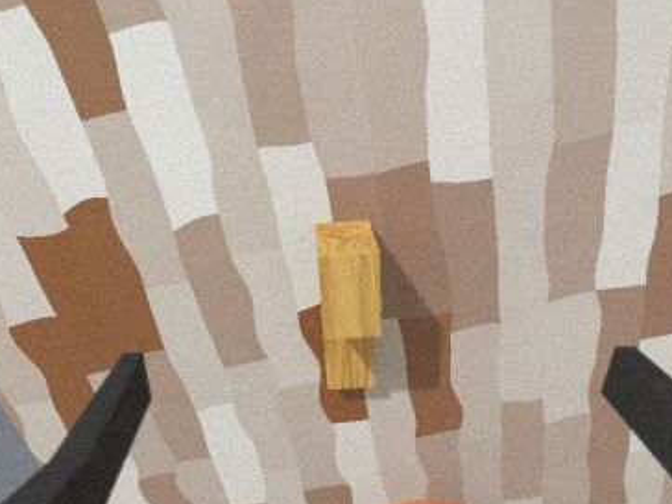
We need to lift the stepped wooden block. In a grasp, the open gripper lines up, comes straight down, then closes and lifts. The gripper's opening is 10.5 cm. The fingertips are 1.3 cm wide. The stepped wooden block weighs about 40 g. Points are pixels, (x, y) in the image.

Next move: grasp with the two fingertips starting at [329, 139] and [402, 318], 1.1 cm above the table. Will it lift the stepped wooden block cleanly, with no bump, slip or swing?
No.
